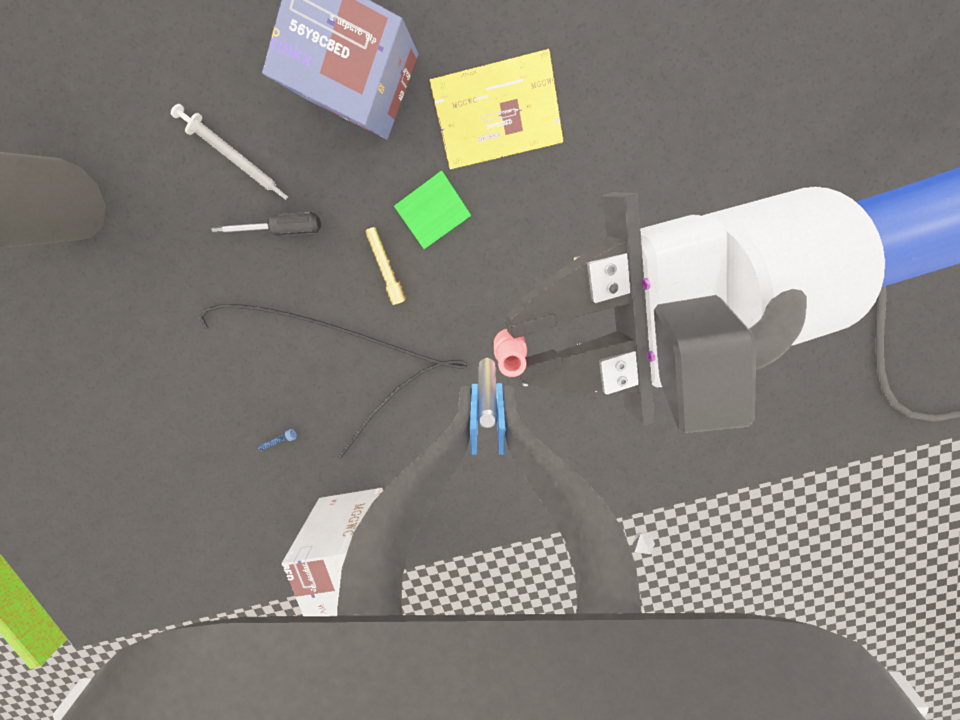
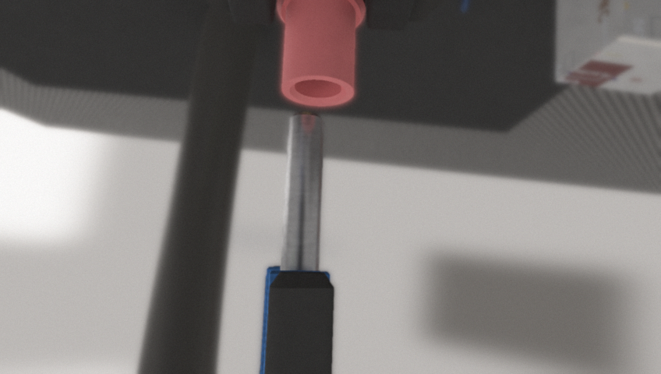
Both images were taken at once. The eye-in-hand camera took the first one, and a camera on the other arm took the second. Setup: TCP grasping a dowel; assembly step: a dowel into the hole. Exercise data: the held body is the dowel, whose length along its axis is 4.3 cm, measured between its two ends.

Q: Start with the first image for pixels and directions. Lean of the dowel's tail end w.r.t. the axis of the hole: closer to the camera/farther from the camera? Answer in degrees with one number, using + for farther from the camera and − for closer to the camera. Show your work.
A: If it were straight, the dowel would be seen about 25° from end-on
It's seen about 25° from end-on
Its tail end leans 25 - 25 = 0°
Final answer: 0

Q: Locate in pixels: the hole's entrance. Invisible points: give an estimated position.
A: (512, 364)

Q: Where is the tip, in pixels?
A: (486, 364)

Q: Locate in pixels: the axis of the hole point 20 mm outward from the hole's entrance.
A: (515, 386)

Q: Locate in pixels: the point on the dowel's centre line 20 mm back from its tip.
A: (487, 387)

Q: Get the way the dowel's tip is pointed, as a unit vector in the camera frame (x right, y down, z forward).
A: [0.00, -0.41, 0.91]

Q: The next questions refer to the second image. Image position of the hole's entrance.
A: (317, 92)

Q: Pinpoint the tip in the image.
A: (306, 116)

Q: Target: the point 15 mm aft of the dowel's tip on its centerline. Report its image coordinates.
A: (303, 197)

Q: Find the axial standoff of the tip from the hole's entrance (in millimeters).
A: 0.2

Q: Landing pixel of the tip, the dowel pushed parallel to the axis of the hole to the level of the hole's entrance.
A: (306, 115)

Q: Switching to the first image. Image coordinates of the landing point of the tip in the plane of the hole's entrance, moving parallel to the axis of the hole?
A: (486, 364)

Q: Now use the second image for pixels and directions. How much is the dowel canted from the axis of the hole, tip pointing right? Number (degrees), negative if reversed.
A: 0

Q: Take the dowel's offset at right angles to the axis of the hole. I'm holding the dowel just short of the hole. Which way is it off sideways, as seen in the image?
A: Left.
